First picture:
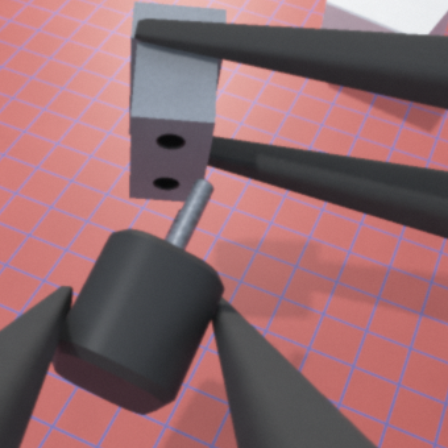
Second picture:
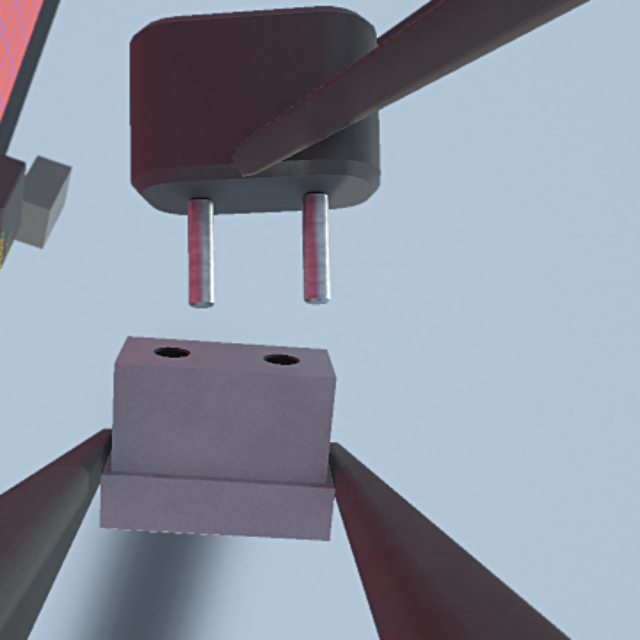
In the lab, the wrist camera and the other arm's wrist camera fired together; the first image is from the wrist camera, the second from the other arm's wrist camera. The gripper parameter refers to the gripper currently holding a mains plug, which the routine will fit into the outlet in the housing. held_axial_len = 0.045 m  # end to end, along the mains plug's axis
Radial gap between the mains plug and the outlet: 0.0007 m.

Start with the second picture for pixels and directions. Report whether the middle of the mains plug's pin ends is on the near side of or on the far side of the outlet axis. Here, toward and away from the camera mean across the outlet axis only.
near side
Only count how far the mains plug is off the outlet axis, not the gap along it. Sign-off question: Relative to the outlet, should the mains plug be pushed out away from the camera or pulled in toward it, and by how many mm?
Out away from the camera, 6.3 mm
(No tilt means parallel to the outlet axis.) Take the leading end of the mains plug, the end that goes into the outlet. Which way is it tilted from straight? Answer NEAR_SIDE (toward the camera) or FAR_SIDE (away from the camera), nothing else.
NEAR_SIDE
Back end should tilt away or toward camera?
toward
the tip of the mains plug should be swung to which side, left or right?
left
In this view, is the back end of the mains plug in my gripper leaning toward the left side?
Yes
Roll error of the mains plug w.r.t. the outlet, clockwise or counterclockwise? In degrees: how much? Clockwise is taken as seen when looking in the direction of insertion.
clockwise, 8.3°
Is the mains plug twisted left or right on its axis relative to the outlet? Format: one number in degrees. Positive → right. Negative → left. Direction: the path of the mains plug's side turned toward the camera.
-8.3
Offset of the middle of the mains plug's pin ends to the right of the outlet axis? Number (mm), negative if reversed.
4.8
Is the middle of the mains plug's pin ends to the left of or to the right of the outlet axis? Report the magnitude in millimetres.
right, 4.8 mm
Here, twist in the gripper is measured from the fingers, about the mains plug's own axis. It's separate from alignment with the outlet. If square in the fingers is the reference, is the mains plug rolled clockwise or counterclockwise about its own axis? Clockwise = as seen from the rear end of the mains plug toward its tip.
clockwise
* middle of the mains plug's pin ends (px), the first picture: (196,198)
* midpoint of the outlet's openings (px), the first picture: (168,163)
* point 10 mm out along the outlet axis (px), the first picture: (166,202)
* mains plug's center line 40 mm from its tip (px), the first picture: (114,365)
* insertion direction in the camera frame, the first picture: [0.05, -0.90, 0.44]
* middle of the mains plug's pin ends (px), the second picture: (259,304)
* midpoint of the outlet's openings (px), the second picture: (226,355)
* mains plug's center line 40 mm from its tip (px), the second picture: (254,67)
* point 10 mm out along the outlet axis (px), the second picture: (230,299)
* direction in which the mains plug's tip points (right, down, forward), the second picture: [0.02, 1.00, -0.08]
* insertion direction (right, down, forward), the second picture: [-0.07, 0.96, 0.28]
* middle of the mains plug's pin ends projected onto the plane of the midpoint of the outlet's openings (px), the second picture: (254,368)
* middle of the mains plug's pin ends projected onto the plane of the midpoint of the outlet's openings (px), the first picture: (198,155)
